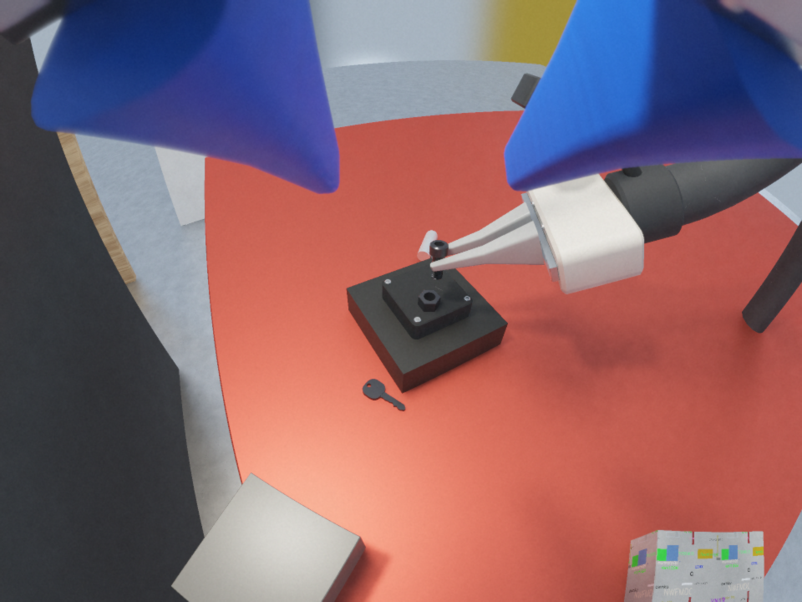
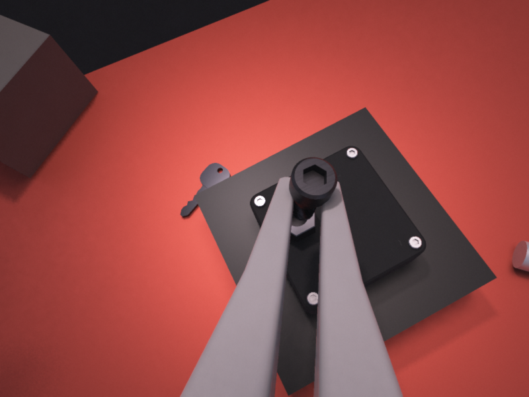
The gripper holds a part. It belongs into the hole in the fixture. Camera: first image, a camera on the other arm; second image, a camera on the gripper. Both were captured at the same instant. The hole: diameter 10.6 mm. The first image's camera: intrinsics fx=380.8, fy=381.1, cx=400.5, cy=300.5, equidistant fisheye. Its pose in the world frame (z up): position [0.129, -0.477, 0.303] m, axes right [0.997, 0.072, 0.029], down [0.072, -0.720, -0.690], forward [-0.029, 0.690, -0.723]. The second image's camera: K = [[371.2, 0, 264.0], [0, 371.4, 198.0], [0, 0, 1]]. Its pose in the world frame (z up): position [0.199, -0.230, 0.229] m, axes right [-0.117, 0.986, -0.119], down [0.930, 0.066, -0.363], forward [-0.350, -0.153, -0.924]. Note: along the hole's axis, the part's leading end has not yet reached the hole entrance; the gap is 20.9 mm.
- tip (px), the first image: (436, 276)
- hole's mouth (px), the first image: (429, 296)
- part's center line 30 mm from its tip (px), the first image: (439, 246)
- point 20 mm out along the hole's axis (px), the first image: (431, 280)
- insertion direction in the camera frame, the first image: [-0.03, 0.69, 0.72]
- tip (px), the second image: (302, 209)
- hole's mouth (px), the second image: (296, 215)
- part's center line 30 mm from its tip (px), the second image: (313, 179)
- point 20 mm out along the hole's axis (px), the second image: (294, 200)
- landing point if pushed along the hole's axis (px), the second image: (303, 225)
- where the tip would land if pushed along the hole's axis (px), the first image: (434, 294)

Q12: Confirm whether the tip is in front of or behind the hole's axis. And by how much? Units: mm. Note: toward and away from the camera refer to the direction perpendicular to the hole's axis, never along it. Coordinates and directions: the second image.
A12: in front, 5 mm

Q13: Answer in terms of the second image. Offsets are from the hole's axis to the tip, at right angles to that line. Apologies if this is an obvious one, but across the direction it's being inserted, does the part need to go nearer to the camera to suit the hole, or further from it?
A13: further

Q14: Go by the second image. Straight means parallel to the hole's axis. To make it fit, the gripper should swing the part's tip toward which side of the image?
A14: Right

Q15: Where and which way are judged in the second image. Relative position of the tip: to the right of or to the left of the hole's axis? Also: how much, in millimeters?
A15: right, 3 mm

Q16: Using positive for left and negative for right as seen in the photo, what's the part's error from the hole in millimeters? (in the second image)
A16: -3 mm

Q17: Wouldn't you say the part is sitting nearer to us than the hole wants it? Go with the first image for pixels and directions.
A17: No

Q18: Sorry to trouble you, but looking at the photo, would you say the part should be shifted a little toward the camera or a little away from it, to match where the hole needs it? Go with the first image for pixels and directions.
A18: toward
